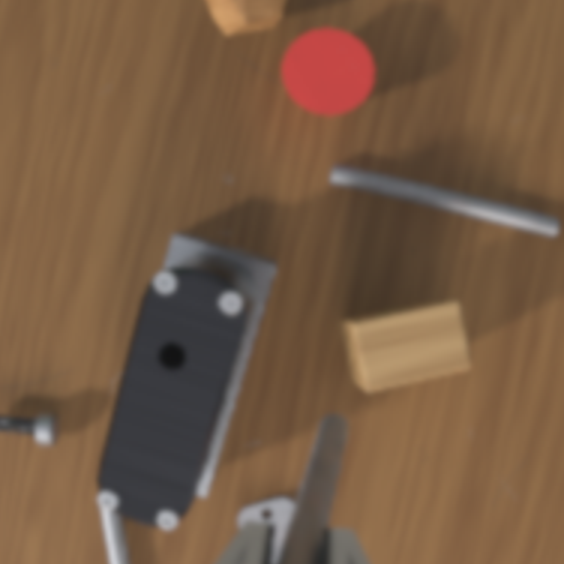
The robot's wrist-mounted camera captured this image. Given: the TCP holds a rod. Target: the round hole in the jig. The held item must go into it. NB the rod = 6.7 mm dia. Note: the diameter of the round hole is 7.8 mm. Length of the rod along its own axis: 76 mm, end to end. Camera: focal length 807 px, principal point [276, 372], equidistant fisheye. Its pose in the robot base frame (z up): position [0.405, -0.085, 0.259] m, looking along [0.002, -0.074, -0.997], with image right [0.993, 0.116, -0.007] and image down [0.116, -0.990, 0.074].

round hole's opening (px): [172, 356]
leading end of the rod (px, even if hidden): [334, 426]
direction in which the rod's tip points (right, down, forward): [0.16, -0.27, 0.95]
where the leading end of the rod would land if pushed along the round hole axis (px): [333, 389]
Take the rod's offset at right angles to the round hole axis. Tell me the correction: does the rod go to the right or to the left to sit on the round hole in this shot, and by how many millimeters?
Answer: To the left, 43.2 millimeters
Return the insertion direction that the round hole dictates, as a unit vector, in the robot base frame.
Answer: [0.03, 0.18, -0.98]
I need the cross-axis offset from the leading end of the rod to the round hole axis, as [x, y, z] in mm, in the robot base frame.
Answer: [-43.5, 3.5, -0.9]
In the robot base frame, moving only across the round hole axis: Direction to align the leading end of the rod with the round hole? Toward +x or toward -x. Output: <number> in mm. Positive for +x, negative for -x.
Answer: -43.5
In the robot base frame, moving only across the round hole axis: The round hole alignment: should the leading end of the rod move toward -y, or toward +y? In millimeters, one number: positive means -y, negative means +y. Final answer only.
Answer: -3.5
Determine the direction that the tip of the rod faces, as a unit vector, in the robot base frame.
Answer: [0.12, 0.22, -0.97]
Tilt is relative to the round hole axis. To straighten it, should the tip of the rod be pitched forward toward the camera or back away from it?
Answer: The tip should be pitched back away from the camera.
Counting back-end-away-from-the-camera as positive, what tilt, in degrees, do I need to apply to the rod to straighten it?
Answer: -3 degrees
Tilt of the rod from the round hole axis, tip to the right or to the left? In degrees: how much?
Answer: right, 5°
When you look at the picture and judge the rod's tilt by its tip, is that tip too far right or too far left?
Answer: The tip is too far right.
